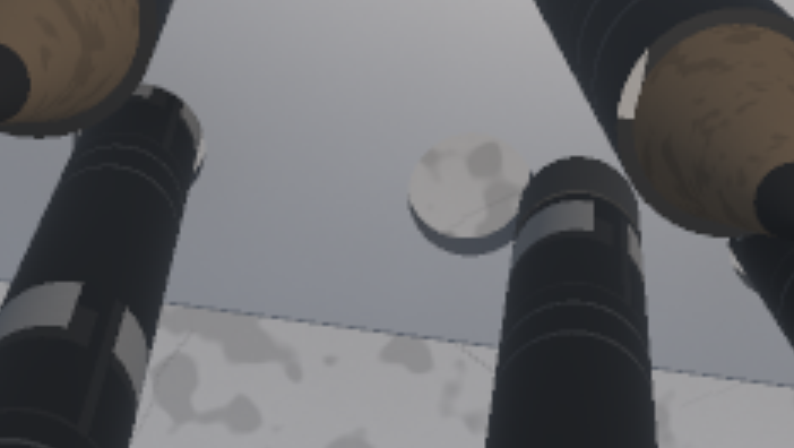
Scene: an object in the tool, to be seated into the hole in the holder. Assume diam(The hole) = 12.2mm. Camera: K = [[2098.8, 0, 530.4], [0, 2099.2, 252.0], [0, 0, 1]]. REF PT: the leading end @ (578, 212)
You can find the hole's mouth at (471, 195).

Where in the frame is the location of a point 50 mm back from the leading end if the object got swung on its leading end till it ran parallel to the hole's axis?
(665, 419)
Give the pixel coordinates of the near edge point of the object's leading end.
(563, 167)
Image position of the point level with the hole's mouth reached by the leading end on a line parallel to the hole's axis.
(561, 171)
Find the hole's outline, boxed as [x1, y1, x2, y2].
[408, 133, 535, 256]
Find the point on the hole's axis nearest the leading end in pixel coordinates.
(482, 237)
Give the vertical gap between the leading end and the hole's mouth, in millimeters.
14.2 mm
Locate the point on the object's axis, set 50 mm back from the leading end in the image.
(572, 405)
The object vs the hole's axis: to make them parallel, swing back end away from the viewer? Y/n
Yes
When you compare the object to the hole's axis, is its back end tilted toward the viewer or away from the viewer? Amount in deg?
Toward, 3°
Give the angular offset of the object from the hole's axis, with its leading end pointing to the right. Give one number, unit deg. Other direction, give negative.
6
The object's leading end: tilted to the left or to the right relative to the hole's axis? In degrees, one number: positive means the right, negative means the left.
6
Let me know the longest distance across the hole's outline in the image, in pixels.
127 px
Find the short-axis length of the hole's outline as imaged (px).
122 px
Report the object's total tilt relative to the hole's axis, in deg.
7°
